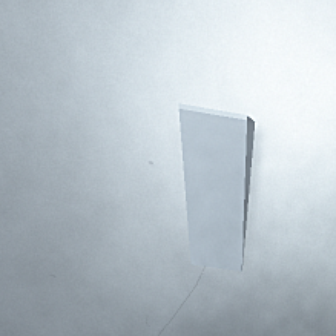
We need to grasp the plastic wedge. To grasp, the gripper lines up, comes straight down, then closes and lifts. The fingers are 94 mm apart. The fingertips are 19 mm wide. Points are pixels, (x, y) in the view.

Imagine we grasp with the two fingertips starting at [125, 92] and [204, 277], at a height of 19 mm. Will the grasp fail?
Yes.
